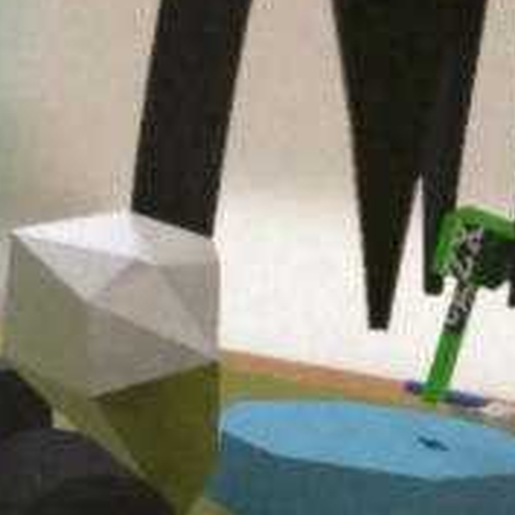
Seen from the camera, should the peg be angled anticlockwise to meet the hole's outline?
Yes
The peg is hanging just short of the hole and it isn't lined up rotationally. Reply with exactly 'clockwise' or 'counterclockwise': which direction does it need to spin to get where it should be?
counterclockwise
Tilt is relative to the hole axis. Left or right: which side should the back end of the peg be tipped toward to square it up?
Left
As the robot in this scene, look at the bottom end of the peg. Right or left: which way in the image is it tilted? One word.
left
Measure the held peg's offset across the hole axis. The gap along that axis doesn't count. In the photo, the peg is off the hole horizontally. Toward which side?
The left side
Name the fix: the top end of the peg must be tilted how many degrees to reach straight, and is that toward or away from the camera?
13 degrees away from the camera
